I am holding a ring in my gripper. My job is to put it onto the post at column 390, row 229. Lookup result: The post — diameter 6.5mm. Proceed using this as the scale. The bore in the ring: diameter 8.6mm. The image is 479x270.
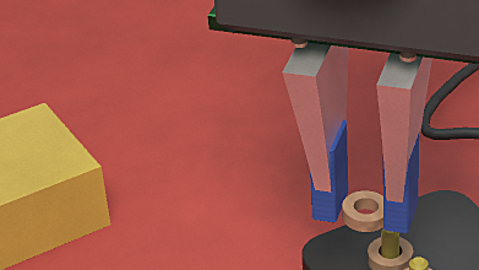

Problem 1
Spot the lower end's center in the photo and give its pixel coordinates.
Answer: (365, 217)
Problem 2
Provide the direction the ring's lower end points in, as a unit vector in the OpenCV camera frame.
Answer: [-0.07, 0.80, 0.60]
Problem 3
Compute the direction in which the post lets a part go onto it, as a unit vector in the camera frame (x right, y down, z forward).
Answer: [-0.02, 0.81, 0.59]
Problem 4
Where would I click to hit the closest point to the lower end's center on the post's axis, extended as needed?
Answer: (390, 206)
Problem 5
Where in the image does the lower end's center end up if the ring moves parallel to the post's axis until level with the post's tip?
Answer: (365, 239)
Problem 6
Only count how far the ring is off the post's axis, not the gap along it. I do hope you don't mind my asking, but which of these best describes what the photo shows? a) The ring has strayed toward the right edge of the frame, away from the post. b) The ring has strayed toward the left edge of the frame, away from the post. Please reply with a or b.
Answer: b
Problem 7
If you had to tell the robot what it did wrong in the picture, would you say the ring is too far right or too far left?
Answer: I'd say it's too far left.
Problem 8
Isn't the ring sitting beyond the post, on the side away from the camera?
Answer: No
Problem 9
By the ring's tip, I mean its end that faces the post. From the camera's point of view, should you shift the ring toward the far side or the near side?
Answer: The far side
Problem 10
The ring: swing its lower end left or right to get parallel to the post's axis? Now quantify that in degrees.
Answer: right, 3°
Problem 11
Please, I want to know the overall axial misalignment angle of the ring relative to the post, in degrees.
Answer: 3°
